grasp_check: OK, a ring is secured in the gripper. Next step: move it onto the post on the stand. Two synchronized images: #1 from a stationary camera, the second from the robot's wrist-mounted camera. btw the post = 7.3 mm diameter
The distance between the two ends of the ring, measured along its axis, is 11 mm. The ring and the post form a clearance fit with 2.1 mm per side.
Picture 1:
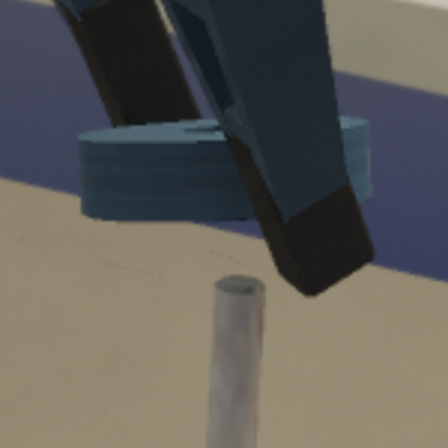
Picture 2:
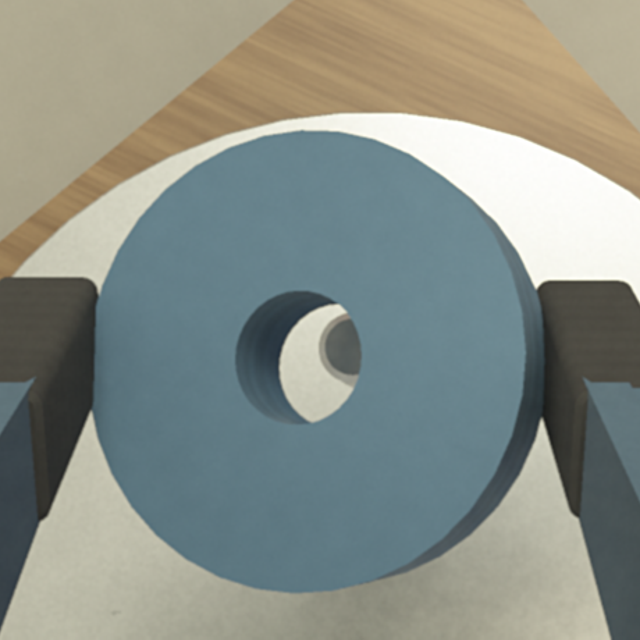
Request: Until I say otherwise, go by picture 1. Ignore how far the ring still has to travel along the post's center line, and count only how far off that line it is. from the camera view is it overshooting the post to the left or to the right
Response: to the left
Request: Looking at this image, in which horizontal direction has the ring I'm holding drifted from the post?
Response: To the left.
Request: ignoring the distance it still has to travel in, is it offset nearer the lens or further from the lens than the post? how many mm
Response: nearer the lens, 1.5 mm
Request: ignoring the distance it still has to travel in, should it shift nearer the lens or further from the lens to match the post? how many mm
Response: further from the lens, 1.5 mm
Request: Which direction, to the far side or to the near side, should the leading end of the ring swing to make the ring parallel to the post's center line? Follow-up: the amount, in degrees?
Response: 9.4° to the far side
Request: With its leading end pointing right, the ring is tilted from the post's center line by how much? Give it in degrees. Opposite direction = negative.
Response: +5.9
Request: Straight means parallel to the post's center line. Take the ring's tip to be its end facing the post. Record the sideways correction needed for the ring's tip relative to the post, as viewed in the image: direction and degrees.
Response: Left, 5.9°
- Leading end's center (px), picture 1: [225, 205]
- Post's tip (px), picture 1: [240, 281]
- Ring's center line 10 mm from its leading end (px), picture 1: [222, 132]
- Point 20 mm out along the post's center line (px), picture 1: [247, 142]
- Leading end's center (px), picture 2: [338, 366]
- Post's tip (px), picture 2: [353, 346]
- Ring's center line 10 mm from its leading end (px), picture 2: [300, 357]
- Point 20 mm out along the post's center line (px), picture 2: [323, 323]
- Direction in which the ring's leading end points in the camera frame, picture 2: [0.25, 0.11, 0.96]
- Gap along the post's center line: 11.3 mm
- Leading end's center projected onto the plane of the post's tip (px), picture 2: [353, 376]
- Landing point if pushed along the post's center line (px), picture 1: [221, 283]
